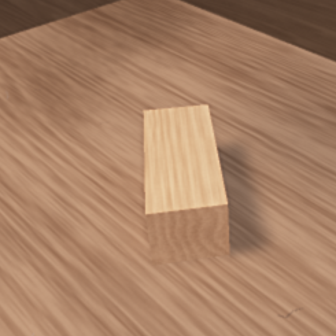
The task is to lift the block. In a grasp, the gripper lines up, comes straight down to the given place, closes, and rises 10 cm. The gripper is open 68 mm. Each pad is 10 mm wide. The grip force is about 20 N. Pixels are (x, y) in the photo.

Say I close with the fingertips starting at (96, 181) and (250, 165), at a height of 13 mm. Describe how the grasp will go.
It's held firmly, and lifts cleanly.
